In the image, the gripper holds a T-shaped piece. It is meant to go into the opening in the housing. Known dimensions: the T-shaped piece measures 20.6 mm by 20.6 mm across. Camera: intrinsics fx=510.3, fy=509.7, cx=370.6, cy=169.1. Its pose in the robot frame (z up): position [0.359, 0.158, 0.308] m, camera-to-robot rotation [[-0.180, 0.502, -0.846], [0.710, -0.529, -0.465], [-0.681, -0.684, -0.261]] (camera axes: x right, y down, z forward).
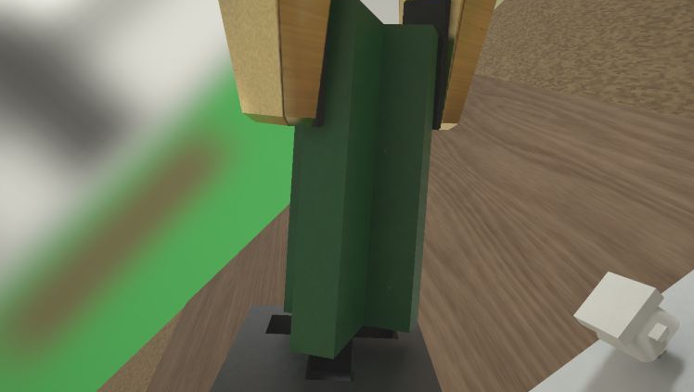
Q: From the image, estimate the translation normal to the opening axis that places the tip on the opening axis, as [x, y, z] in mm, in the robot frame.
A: [-0.7, -0.9, 0.4]
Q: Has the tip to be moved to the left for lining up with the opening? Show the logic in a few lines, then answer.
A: Tip at [337, 328], opening at [331, 344]
Gap along the axis ≈ 3.0 mm
Pushed straight in, it lands at [336, 347]
Its miss has a component of 4.8 px to the right
Scale that way ≈ 6.64 px/mm
Offset = 4.8 / 6.64 = 0.7 mm
Final answer: Yes
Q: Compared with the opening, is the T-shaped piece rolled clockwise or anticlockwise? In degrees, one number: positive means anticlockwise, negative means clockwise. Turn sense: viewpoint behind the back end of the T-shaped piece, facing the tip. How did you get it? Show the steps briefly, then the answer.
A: Across its tip, its midline runs from [274, 317] to [405, 340]
Matched to the opening, that would run from [268, 325] to [406, 331]
So it's rolled about 19° clockwise
Final answer: -19
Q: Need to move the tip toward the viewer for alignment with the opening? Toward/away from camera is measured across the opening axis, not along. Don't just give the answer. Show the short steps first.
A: Tip at [337, 328], opening at [331, 344]
Gap along the axis ≈ 3.0 mm
Pushed straight in, it lands at [336, 347]
Its miss has a component of 2.9 px toward the viewer
Scale that way ≈ 3.01 px/mm
Offset = 2.9 / 3.01 = 1.0 mm
Final answer: No
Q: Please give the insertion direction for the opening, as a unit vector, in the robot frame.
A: [0.42, -0.62, -0.66]
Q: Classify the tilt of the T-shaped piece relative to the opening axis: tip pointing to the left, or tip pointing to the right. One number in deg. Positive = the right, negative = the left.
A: 0
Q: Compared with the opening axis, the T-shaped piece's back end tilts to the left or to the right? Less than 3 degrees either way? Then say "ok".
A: ok
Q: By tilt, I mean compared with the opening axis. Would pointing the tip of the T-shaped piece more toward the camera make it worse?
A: Yes
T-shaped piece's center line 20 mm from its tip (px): [346, 195]
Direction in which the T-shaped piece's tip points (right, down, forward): [-0.07, 1.00, 0.05]
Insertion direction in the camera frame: [-0.07, 0.99, 0.11]
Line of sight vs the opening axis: 65 degrees
